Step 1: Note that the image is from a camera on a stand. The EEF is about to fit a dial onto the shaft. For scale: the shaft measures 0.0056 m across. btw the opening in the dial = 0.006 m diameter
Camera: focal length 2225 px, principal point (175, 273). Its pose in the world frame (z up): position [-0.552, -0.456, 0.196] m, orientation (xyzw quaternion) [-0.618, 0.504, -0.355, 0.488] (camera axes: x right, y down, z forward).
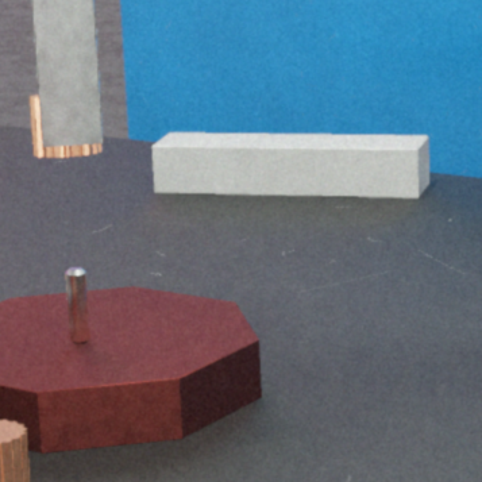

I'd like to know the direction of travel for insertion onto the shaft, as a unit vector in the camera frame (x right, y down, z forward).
[0.05, 0.96, 0.27]
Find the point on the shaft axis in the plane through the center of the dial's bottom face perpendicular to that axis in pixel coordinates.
(67, 156)
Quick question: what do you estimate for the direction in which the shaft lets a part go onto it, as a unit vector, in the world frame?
[0.00, 0.00, -1.00]
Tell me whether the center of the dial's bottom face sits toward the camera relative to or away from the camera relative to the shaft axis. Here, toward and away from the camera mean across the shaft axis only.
Away
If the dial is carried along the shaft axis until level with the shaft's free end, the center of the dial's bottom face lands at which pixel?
(75, 264)
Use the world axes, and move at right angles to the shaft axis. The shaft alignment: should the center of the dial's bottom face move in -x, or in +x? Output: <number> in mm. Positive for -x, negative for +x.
3.9
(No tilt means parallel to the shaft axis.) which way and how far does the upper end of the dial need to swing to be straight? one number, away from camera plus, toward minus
-6.0°
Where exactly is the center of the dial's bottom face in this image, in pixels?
(67, 153)
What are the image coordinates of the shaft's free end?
(75, 268)
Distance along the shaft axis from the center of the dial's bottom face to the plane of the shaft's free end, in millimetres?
31.4 mm
